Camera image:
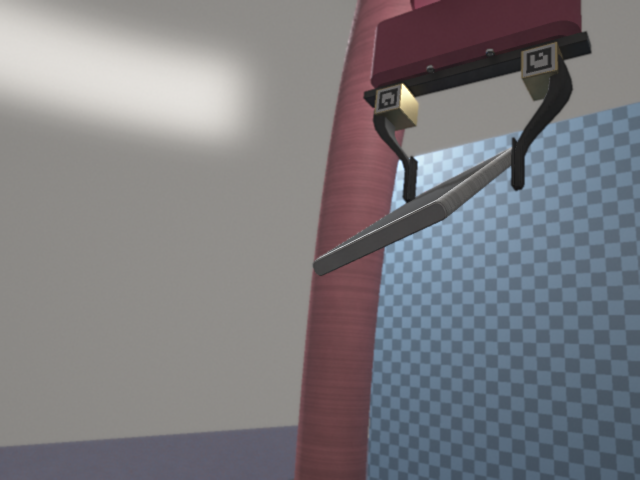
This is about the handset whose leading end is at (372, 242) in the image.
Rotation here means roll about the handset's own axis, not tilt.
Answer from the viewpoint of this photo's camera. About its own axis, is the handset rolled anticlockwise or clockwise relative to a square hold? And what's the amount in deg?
Anticlockwise, 18°

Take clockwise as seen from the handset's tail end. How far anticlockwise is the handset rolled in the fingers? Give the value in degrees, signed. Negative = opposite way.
-18

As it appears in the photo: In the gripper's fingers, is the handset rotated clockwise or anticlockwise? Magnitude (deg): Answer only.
Anticlockwise, 18°

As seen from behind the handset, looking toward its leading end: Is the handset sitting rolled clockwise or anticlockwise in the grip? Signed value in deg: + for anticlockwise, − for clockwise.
-18
